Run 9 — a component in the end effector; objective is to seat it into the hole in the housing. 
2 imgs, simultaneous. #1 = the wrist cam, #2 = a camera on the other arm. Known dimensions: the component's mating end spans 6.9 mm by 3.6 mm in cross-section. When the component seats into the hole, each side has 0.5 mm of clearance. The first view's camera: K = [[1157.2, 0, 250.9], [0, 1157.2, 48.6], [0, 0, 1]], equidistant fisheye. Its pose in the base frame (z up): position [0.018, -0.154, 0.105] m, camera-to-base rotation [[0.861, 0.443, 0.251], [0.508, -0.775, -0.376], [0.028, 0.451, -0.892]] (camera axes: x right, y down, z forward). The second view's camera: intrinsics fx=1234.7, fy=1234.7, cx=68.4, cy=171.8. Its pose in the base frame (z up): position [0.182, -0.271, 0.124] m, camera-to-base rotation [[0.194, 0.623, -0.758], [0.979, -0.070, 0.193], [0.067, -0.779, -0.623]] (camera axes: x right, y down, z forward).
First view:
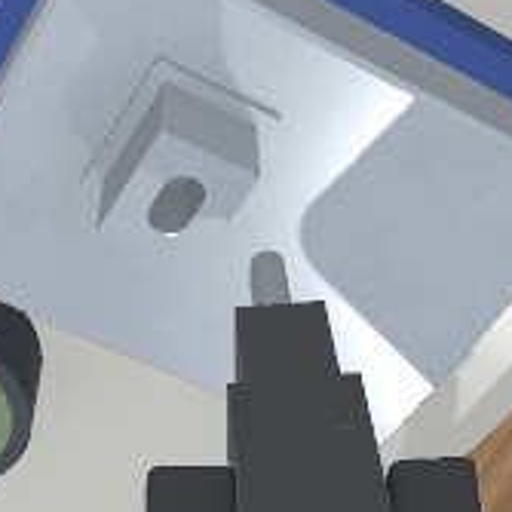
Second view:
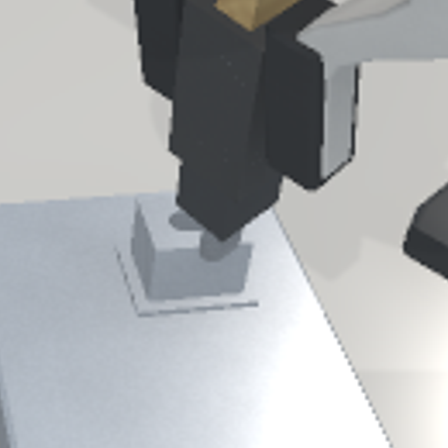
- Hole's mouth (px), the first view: [176, 206]
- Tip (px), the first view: [266, 272]
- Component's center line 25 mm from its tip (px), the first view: [299, 465]
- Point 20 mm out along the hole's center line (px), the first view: [170, 328]
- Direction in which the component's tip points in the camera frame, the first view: [-0.11, -0.57, 0.81]
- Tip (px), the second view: [219, 247]
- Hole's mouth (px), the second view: [194, 220]
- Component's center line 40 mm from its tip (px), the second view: [255, 34]
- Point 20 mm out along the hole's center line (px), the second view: [213, 112]
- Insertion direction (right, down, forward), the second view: [-0.07, 0.78, 0.62]
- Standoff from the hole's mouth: 4.4 mm
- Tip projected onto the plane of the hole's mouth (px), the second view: [214, 270]
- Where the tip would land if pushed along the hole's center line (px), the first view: [264, 247]
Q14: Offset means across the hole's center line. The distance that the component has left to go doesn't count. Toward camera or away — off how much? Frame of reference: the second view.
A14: 10.2 mm toward the camera.
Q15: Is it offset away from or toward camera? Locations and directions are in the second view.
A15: Toward
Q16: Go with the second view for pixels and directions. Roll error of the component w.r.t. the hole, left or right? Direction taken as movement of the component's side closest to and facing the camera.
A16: Right
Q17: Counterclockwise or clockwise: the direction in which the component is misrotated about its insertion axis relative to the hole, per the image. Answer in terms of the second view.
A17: counterclockwise
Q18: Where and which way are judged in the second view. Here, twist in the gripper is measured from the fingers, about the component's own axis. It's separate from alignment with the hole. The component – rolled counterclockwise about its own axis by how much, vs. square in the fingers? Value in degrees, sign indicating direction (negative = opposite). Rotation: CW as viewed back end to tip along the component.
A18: -0.3
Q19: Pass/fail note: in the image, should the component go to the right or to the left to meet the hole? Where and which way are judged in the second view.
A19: To the left
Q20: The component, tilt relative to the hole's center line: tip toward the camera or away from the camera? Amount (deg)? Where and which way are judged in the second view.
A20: Away, 9.5°
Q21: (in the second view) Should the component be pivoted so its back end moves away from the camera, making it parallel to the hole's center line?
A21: Yes
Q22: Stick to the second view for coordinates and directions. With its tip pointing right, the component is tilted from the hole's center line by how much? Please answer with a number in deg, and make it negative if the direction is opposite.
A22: 1.0
